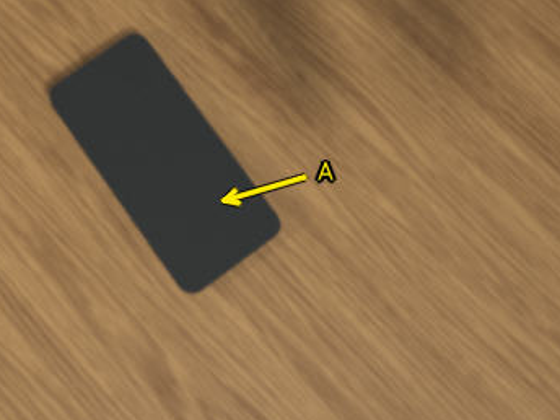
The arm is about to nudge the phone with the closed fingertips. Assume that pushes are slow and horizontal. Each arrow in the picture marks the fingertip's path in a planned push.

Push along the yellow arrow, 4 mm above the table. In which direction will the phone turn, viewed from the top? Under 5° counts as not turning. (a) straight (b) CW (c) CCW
b
